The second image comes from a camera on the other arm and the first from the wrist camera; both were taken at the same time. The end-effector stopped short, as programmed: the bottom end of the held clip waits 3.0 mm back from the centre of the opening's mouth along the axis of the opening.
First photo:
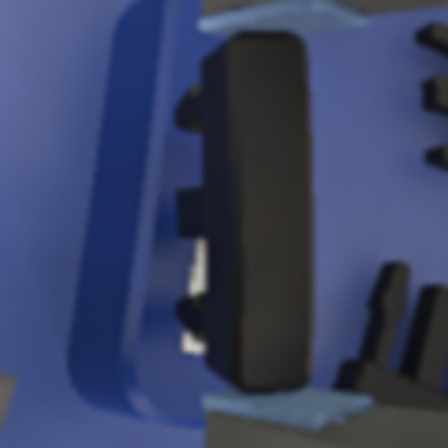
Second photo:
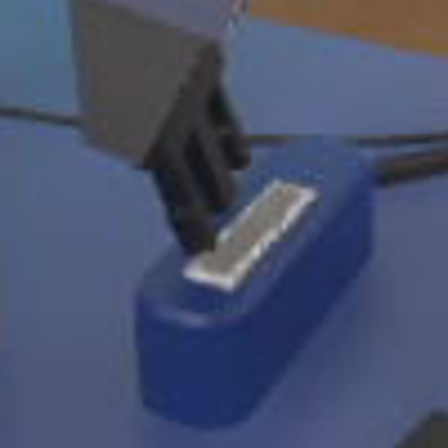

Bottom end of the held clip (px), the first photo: (197, 213)
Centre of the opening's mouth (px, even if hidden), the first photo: (231, 229)
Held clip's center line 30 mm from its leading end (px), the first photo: (257, 212)
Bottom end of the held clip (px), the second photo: (219, 205)
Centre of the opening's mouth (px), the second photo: (253, 227)
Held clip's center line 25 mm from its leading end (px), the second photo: (179, 103)
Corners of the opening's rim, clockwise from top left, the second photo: (276, 184), (305, 191), (227, 276), (195, 267)
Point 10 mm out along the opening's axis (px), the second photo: (252, 184)
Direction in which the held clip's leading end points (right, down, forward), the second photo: [0.34, 0.88, 0.34]
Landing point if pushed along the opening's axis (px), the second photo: (220, 217)
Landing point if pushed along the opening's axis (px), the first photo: (187, 215)
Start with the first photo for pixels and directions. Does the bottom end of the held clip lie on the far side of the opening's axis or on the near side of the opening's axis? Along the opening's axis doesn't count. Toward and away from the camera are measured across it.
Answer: Near side
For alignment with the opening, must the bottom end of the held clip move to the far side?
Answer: Yes
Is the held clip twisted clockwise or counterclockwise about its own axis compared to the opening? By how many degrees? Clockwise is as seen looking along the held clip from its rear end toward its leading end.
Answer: Counterclockwise, 12°
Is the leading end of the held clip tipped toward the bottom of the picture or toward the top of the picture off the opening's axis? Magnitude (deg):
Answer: Up, 4°
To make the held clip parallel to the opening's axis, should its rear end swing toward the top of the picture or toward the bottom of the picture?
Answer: Up
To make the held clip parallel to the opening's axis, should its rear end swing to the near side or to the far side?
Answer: Far side
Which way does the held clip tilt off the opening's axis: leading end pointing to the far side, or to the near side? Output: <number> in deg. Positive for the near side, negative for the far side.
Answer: -17
